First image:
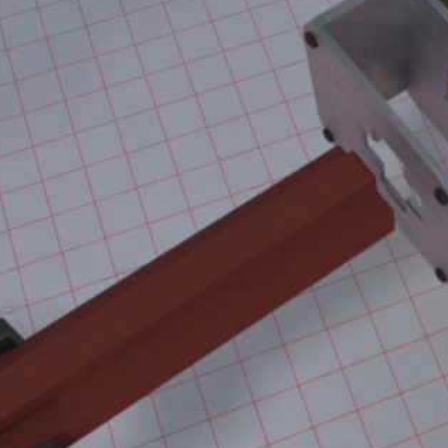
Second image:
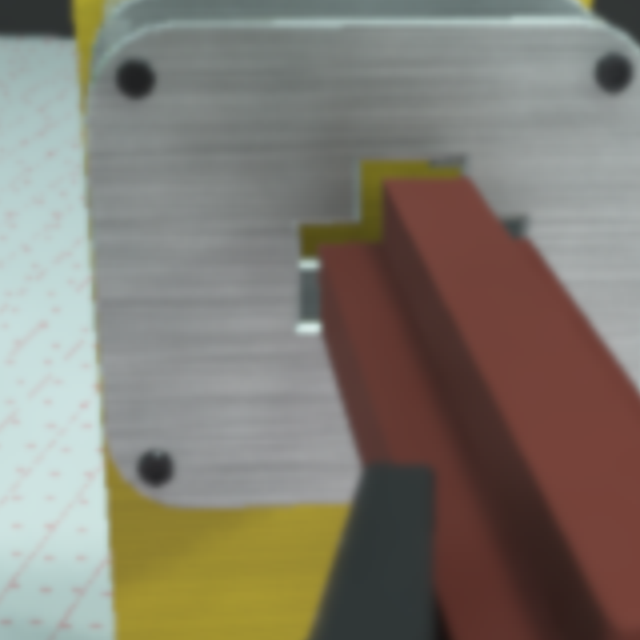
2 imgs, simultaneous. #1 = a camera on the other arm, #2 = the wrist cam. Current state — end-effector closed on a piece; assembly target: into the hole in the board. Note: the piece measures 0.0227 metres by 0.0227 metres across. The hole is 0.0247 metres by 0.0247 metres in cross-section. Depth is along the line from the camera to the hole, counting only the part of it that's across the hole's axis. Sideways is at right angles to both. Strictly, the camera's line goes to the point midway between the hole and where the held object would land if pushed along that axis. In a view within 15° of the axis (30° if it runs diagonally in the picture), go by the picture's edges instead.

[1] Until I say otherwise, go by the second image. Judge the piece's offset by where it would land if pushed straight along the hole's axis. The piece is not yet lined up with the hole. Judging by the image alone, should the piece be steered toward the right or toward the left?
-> Toward the left
